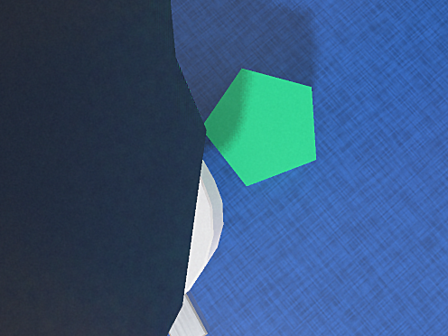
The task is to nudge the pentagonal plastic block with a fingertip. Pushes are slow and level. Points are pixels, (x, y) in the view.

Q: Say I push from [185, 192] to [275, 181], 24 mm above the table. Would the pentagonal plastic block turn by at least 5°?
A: Yes

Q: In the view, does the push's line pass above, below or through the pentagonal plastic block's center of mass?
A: Below it

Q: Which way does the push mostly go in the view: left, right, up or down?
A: right
